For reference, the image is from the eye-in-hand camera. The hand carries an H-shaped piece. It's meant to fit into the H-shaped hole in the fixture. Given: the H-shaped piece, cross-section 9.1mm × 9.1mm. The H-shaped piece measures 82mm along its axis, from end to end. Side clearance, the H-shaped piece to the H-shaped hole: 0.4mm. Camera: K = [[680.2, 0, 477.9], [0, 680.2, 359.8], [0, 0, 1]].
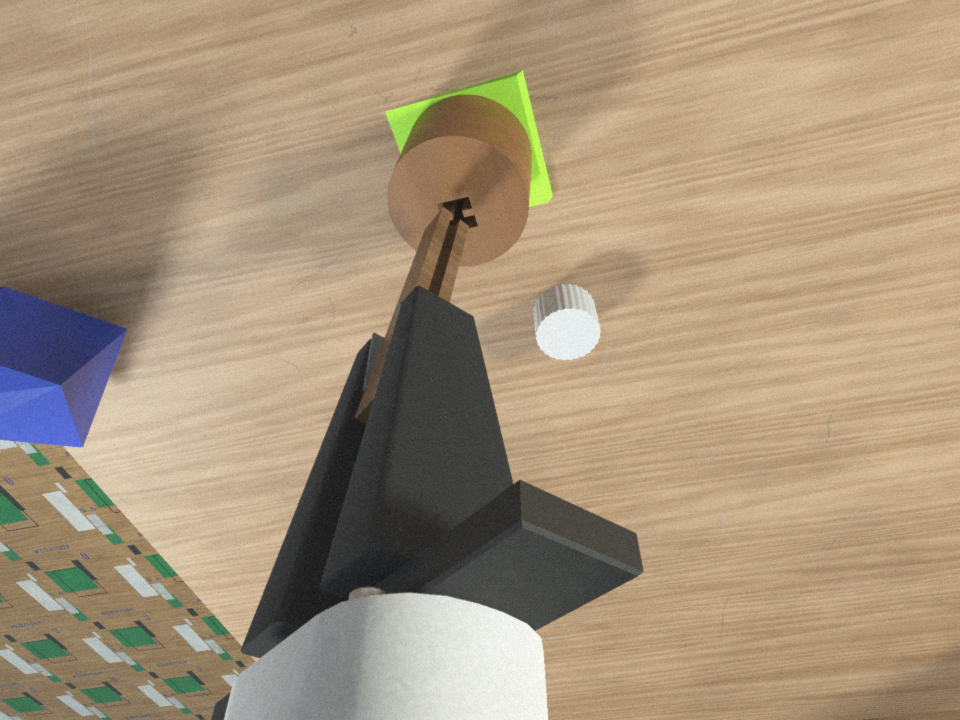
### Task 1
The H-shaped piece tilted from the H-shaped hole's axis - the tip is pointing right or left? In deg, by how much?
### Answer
right, 1 deg
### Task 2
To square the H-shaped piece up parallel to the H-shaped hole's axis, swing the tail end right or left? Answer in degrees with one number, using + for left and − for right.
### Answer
-1
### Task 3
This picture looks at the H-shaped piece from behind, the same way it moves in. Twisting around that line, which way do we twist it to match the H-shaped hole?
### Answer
Clockwise.
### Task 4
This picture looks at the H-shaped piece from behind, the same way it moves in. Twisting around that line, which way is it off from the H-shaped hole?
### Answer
Counterclockwise.
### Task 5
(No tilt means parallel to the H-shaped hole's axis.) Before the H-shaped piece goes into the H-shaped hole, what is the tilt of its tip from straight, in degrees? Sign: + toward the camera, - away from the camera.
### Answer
-3°
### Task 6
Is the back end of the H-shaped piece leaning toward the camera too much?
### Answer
Yes
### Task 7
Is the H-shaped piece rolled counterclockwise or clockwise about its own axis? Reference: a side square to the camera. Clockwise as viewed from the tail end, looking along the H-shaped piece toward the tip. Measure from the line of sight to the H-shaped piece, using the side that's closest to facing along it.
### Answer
clockwise
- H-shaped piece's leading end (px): (446, 227)
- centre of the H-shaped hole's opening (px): (457, 215)
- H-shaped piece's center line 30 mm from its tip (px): (430, 279)
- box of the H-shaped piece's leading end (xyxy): [424, 208, 468, 245]
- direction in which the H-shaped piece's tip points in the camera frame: [0.10, -0.59, 0.80]
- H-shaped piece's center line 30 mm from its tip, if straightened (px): (431, 286)
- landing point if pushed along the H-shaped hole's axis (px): (450, 214)
